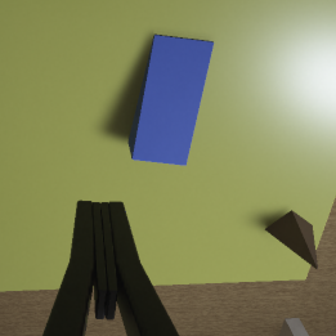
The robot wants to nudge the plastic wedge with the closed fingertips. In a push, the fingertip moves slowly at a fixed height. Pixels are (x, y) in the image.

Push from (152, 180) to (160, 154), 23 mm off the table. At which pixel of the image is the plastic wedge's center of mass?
(165, 115)

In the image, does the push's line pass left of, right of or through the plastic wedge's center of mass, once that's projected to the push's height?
Through it

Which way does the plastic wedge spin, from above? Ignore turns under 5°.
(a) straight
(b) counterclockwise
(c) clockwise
a
